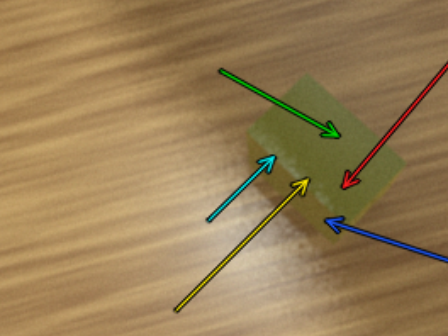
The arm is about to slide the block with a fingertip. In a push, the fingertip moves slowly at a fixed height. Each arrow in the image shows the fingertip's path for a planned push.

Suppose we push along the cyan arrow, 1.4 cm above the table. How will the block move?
It slides, and turns clockwise by about 25° (seen from above).
